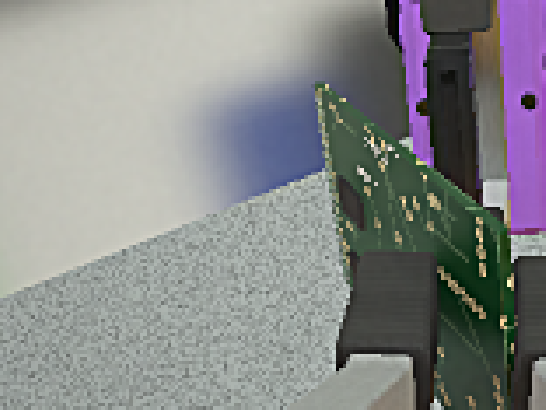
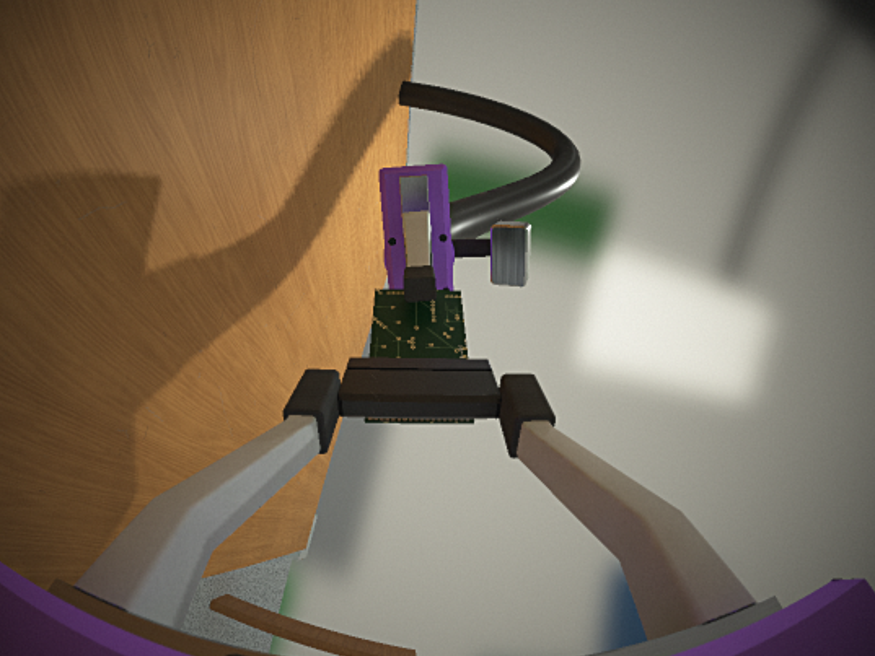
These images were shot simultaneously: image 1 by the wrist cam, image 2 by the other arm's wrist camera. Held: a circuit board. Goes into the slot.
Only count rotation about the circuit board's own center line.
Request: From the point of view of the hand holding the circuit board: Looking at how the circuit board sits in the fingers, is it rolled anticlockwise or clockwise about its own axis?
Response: Anticlockwise
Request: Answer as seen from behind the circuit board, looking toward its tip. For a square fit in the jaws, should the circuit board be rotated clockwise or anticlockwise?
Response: Clockwise
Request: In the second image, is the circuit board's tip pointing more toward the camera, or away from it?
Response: Toward
